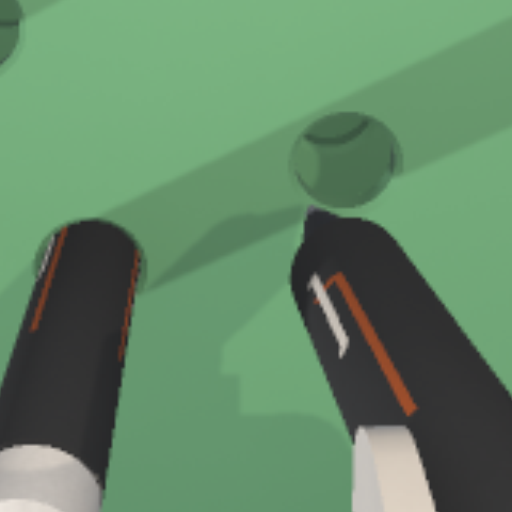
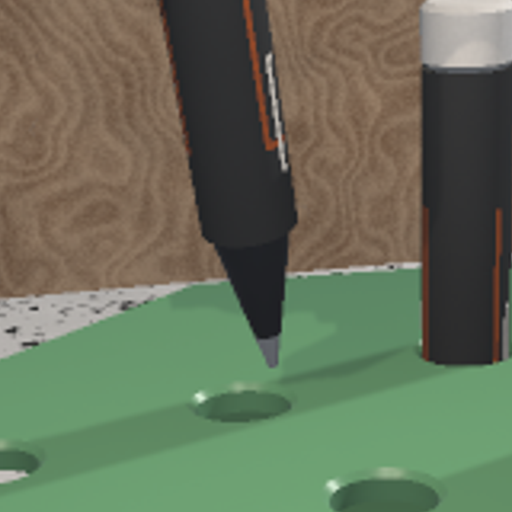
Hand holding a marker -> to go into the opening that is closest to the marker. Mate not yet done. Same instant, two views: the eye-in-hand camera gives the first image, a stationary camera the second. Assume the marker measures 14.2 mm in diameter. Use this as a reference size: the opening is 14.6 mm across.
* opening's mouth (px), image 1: (345, 165)
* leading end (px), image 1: (311, 210)
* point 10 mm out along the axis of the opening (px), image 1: (354, 198)
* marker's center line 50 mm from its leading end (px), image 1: (413, 390)
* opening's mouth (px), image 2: (242, 401)
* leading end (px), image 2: (272, 365)
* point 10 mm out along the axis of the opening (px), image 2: (238, 338)
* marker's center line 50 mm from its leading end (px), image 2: (218, 38)
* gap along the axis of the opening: 3.5 mm
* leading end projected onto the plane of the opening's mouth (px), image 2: (274, 387)
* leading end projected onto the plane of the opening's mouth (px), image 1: (309, 198)
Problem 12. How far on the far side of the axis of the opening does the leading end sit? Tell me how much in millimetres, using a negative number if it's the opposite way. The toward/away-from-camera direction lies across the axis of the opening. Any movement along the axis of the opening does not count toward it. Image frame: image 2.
5.4
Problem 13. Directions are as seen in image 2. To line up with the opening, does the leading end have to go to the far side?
no
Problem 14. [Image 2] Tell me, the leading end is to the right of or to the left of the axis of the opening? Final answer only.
right
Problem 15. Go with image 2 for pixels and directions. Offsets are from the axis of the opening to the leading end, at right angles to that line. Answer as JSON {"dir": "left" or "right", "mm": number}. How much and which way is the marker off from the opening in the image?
{"dir": "right", "mm": 4.9}
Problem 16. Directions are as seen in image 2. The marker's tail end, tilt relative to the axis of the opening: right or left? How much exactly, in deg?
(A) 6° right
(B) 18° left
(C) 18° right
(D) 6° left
D
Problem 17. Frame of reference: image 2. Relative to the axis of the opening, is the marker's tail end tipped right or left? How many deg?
left, 6°
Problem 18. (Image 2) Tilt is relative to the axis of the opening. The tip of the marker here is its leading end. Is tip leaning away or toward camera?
away
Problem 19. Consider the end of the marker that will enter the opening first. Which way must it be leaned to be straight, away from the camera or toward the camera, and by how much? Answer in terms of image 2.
Toward the camera, 9°
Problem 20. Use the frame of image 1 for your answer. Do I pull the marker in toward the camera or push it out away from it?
Pull it in toward the camera, 3.9 mm.
